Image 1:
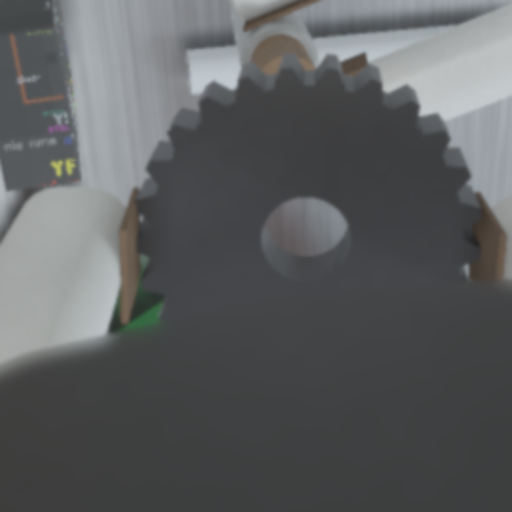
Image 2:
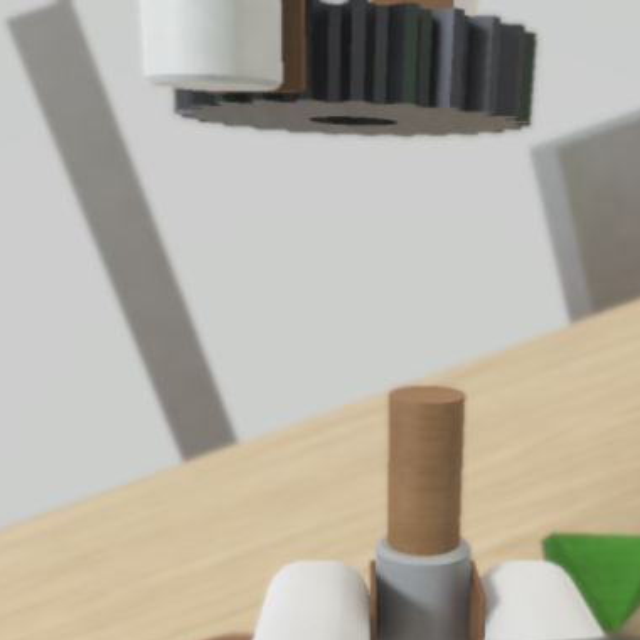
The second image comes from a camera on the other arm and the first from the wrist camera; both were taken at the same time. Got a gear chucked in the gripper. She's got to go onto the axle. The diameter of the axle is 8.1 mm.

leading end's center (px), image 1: [306, 216]
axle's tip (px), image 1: [288, 88]
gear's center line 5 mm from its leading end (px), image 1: [306, 232]
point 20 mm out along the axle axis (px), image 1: [302, 126]
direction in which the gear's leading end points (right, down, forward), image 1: [0.05, -0.33, 0.94]
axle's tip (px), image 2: [426, 394]
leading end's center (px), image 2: [353, 121]
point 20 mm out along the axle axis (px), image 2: [431, 191]
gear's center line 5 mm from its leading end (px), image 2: [354, 64]
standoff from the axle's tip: 26.2 mm
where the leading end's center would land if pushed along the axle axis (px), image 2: [354, 387]
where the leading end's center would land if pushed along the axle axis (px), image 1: [288, 153]

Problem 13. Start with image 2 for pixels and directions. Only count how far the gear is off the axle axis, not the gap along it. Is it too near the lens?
No

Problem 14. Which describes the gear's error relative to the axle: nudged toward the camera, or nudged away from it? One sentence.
It's nudged away from the camera.

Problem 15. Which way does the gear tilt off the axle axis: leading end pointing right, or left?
left

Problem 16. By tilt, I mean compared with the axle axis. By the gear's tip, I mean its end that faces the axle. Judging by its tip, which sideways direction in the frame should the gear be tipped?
Right

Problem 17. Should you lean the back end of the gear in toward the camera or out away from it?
toward

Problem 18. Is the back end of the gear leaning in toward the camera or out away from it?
away
